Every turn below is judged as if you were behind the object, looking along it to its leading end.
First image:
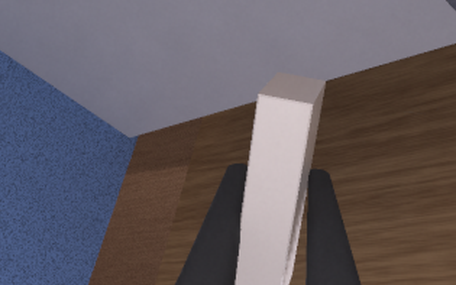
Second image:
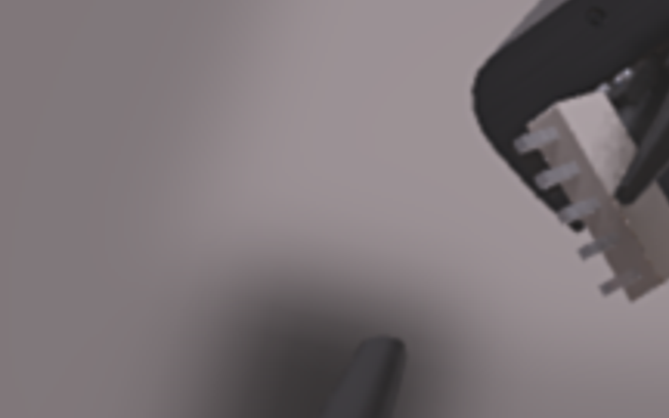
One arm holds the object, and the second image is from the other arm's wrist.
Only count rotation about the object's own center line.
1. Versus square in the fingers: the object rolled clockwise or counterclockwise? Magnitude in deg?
Clockwise, 5°
